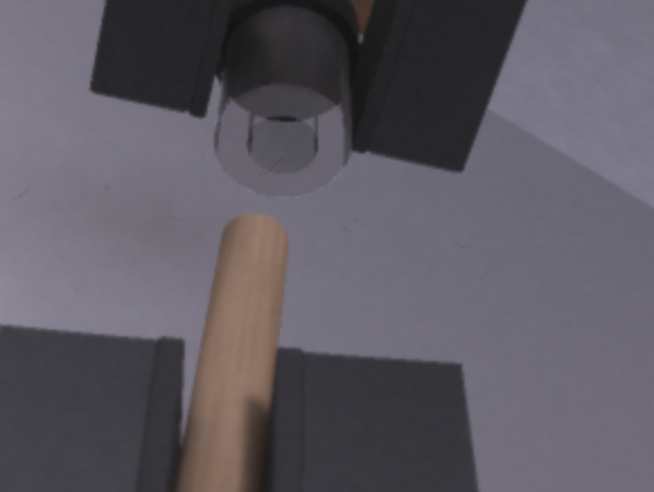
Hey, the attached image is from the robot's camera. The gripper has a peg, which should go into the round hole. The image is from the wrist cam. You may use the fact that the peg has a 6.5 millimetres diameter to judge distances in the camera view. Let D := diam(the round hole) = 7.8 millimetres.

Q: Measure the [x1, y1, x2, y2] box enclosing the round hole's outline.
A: [247, 115, 318, 174]
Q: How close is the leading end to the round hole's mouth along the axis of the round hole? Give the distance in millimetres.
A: 19 mm
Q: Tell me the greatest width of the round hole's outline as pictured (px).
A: 71
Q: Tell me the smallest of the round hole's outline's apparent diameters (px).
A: 58
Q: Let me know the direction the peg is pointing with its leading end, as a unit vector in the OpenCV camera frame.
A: [0.02, -0.56, 0.83]
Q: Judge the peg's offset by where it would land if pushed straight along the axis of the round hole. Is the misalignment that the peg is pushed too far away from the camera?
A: No
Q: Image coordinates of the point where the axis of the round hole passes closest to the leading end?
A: [277, 257]
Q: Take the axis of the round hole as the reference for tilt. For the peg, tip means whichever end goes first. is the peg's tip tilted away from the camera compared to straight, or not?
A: yes
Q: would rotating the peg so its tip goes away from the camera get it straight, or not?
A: no
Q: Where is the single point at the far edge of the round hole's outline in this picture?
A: [280, 173]
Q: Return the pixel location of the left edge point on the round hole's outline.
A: [247, 143]
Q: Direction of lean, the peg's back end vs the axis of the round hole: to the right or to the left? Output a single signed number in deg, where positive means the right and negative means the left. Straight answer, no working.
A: -3
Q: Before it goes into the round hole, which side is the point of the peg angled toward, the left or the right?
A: It's angled toward the right.
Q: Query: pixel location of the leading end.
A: [255, 239]
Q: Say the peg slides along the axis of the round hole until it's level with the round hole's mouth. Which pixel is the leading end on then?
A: [263, 128]
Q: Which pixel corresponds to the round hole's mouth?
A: [282, 145]
